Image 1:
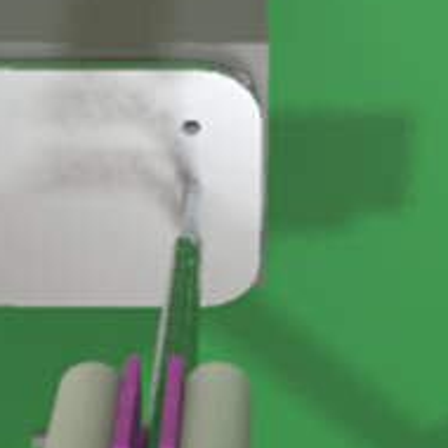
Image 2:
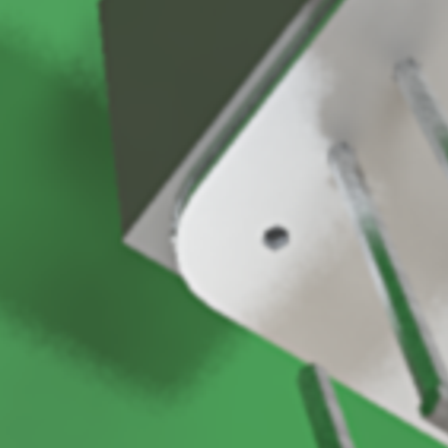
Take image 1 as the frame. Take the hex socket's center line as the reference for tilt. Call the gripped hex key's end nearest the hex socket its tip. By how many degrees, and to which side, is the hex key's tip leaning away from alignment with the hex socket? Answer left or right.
2 degrees, right

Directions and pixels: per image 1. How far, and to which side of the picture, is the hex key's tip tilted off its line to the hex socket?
2° to the right
